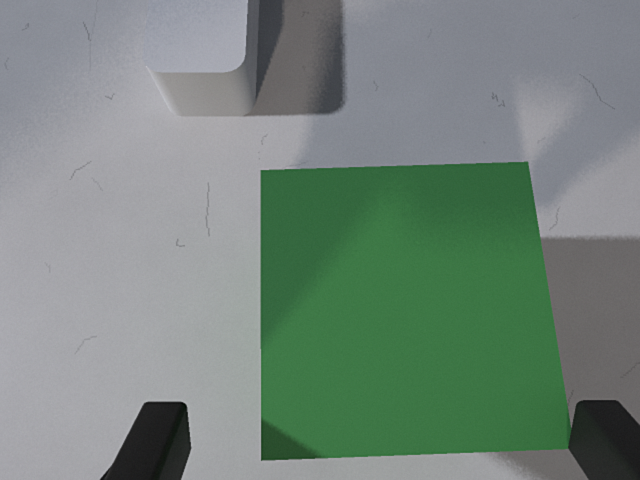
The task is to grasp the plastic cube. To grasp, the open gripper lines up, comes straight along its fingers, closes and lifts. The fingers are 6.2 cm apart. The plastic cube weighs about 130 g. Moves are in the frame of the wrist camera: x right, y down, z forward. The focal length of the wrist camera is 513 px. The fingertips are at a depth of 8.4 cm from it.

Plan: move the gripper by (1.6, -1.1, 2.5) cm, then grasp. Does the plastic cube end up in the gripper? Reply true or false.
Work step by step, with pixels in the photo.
Open fingertips: (297, 330) and (590, 329)
Their height above the table: 3.4 cm
Way in: a finger hits the plastic cube at (261, 422).
Answer: false
